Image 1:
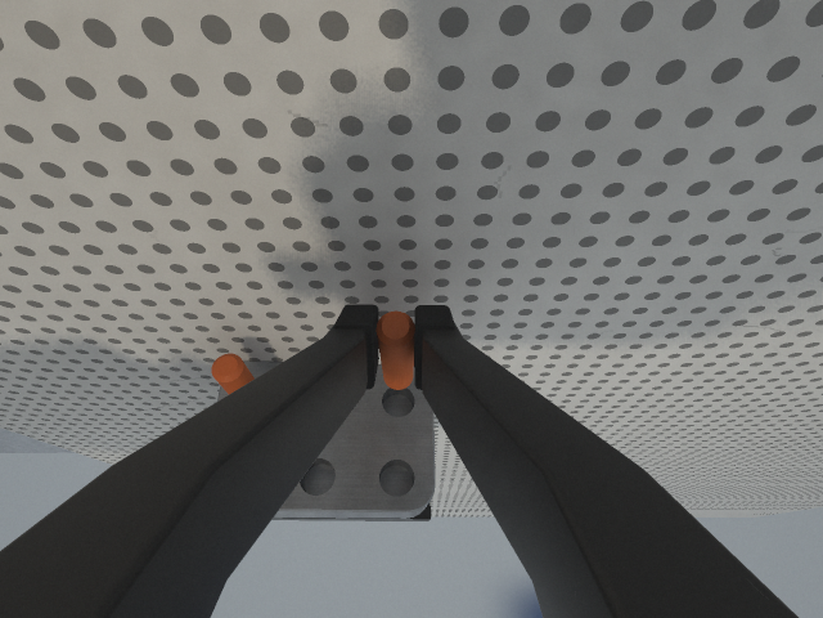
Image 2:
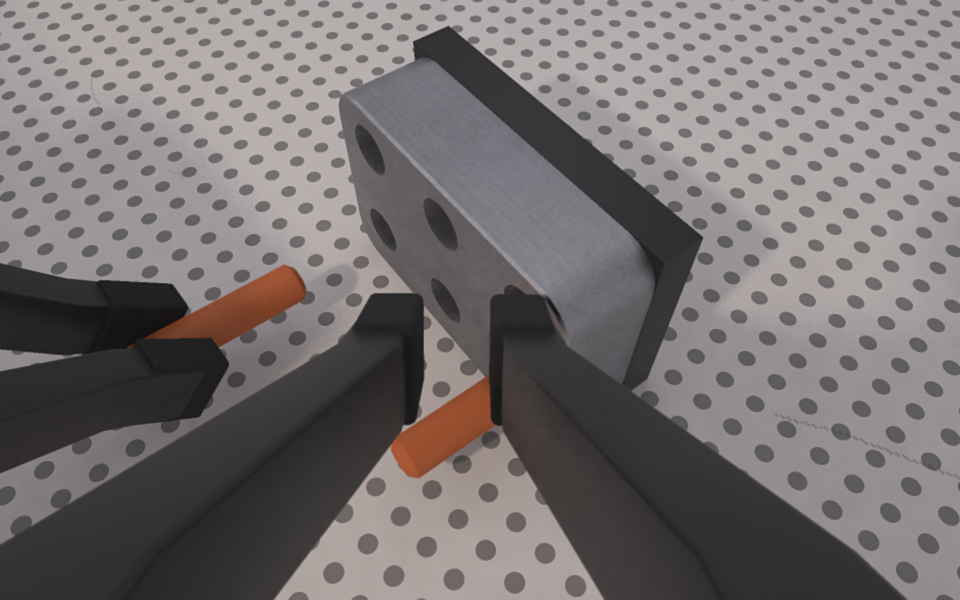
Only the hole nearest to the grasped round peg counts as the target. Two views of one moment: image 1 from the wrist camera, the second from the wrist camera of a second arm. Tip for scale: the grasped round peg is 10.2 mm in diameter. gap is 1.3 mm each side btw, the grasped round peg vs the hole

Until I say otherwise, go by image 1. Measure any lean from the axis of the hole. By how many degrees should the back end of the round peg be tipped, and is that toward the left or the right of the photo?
3°, toward the right.
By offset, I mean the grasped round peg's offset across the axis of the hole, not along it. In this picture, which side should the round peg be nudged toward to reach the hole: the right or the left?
It should be nudged toward the right.
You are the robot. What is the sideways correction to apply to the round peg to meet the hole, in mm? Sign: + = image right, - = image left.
+1 mm
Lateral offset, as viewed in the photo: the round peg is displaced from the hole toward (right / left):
Left
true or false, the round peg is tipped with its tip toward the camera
false
